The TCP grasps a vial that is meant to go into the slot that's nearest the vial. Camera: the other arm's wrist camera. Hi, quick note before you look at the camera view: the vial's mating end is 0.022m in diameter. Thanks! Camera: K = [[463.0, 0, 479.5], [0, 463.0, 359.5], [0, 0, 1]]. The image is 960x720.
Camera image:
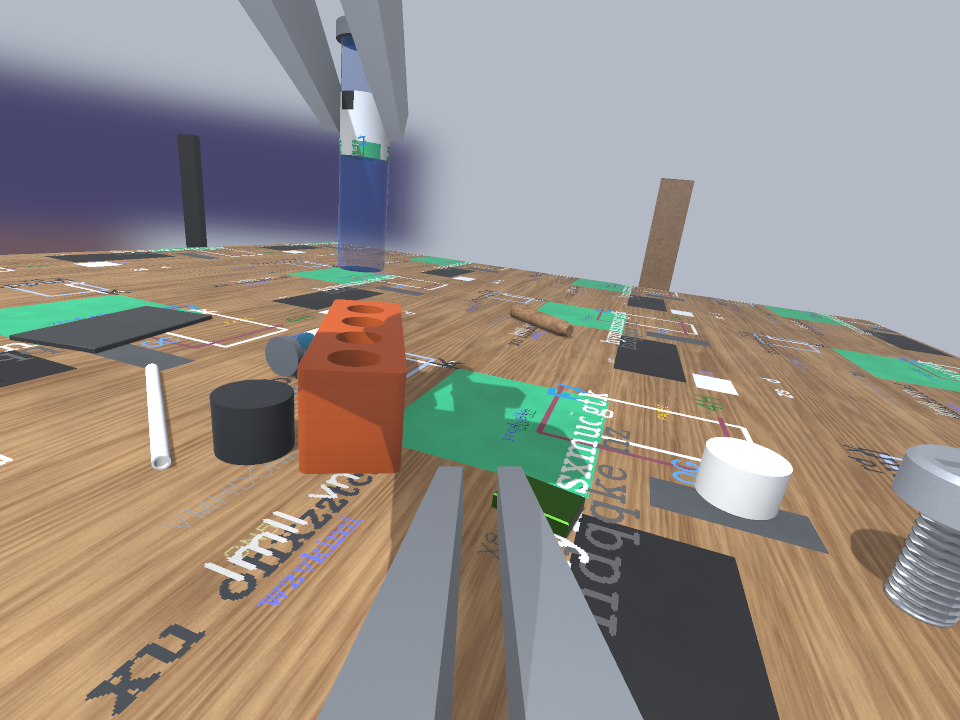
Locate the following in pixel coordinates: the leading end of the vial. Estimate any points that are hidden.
(361, 269)
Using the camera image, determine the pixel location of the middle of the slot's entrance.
(359, 337)
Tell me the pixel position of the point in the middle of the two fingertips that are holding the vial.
(367, 124)
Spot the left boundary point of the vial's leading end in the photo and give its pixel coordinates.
(340, 267)
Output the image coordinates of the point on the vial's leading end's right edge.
(381, 270)
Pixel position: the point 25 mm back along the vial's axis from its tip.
(362, 215)
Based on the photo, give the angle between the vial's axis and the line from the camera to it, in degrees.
81.9
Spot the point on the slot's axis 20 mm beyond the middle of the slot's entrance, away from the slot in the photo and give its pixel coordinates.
(360, 298)
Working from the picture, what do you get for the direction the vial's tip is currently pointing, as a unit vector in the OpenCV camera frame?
[-0.11, 0.95, 0.30]
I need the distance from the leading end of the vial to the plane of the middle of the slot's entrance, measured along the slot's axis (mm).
34.8
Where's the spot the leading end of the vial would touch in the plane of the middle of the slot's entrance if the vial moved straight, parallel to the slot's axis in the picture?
(359, 337)
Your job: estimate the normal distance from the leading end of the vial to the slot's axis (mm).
0.6
